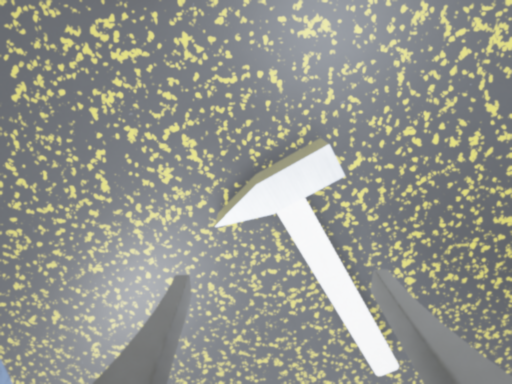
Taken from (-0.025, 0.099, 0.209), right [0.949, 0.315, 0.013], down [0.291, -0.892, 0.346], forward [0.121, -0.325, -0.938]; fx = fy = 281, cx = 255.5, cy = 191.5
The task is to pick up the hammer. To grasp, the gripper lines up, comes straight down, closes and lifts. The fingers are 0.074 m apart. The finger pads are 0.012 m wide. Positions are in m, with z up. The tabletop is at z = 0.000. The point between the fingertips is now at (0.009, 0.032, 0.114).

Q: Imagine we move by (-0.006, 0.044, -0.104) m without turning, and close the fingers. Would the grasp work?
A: No.

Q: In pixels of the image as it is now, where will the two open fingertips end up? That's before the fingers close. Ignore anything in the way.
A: (227, 136) and (332, 134)

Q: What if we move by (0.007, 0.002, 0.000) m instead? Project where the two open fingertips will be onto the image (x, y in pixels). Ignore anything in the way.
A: (208, 285) and (388, 280)

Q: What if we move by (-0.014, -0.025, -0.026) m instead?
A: (163, 283) and (306, 279)

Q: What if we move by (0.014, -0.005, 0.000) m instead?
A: (220, 303) and (396, 298)

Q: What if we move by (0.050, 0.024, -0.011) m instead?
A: (320, 254) and (489, 250)
